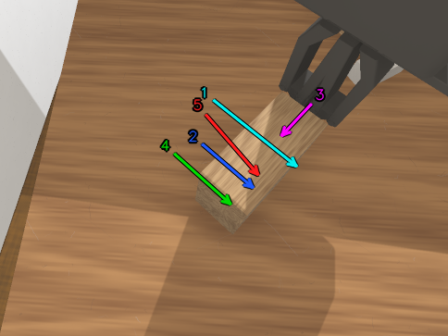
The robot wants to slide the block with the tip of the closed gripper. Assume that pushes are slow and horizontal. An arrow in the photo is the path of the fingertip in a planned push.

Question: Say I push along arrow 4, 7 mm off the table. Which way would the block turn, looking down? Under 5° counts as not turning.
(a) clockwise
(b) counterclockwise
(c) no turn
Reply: b
